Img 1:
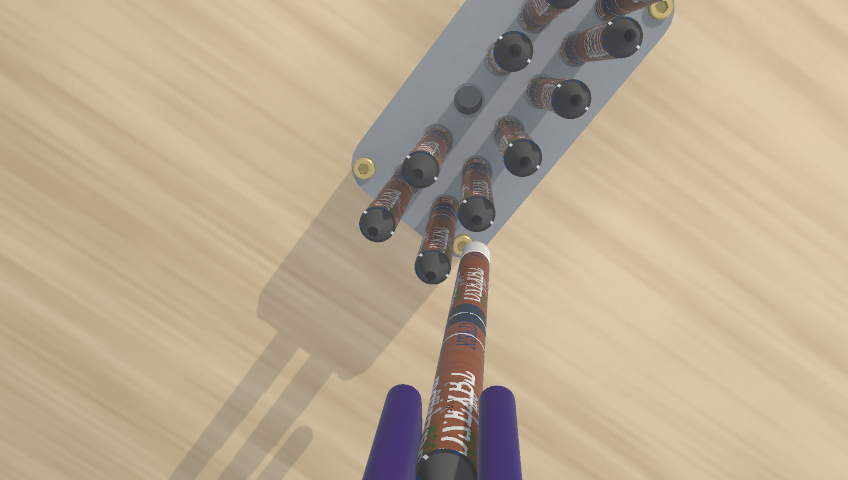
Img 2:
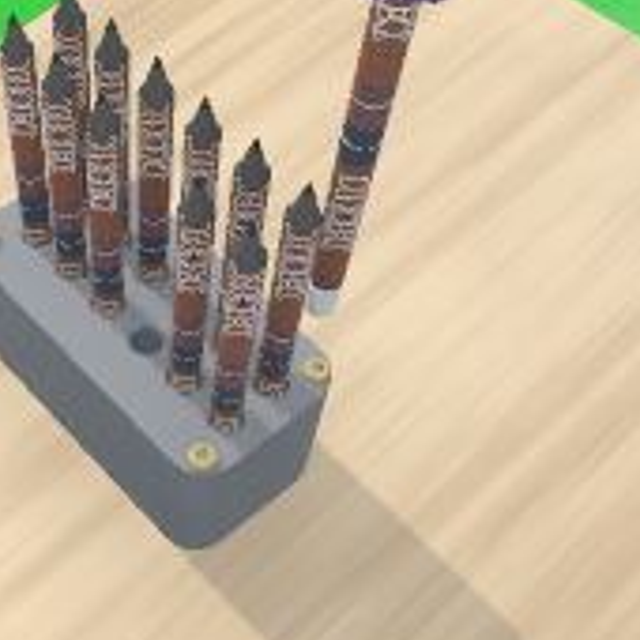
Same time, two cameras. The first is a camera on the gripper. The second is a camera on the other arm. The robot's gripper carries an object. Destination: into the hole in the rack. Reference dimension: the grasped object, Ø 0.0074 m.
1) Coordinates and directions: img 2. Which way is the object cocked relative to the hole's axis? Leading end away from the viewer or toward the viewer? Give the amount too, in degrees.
away, 2.2 degrees

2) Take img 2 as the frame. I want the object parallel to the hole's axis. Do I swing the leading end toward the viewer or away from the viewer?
toward

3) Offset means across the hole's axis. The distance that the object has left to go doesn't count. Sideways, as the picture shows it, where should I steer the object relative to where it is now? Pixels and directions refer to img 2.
Further left
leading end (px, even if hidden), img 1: (475, 254)
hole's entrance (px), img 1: (468, 100)
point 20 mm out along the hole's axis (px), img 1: (467, 103)
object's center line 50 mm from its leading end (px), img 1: (466, 322)
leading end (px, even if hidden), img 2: (319, 306)
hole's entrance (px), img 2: (145, 339)
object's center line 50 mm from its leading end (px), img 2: (358, 150)
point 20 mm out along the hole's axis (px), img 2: (146, 289)
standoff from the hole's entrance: 20.6 mm
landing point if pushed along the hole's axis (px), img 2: (306, 357)
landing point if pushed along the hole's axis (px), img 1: (475, 235)

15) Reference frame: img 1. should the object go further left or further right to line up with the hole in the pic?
further left

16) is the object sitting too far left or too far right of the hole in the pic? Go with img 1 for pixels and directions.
too far right
